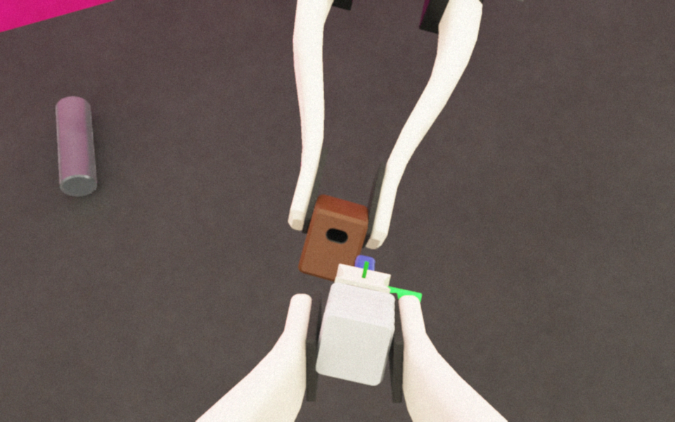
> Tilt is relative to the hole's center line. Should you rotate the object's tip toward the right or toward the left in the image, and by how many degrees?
Toward the left, 2°
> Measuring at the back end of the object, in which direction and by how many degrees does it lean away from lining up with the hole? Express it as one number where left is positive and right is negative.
+2°
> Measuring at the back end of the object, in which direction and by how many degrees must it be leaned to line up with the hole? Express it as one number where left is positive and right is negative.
-2°
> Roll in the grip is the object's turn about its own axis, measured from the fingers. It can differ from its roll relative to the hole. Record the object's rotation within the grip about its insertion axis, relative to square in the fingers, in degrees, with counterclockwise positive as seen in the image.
-11°
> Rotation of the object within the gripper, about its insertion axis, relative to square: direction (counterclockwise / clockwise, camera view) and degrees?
clockwise, 11°
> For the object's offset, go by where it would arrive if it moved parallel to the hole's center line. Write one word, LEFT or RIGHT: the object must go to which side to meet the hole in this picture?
LEFT
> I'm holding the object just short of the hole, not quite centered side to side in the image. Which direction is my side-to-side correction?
Leftward.
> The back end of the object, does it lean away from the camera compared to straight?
No
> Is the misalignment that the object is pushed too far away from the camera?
Yes
